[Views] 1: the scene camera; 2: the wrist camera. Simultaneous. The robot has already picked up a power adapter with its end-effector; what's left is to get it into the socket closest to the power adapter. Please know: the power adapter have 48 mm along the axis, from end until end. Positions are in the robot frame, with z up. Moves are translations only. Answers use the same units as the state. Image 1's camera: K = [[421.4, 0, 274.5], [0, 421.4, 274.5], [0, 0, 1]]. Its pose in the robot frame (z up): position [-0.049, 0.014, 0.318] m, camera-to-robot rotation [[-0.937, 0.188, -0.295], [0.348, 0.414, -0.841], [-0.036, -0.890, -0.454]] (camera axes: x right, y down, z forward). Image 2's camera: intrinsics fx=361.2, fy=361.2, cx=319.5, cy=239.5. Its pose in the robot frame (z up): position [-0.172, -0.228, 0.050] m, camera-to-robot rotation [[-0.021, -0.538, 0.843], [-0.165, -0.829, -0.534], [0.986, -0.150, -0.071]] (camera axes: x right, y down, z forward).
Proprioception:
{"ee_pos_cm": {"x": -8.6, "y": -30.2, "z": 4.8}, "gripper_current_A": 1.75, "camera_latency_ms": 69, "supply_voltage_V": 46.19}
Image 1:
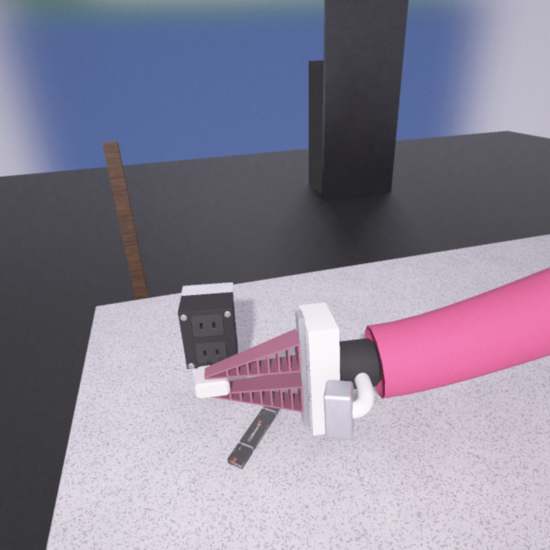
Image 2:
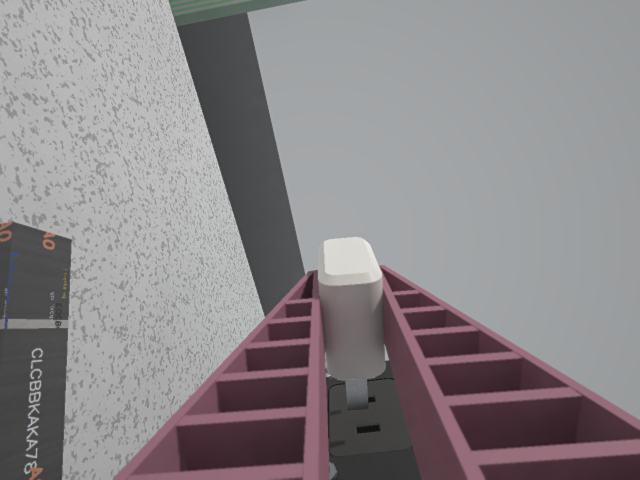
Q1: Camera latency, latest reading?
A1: 69 ms

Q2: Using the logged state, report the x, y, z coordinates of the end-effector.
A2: {"x": -8.6, "y": -30.2, "z": 4.8}
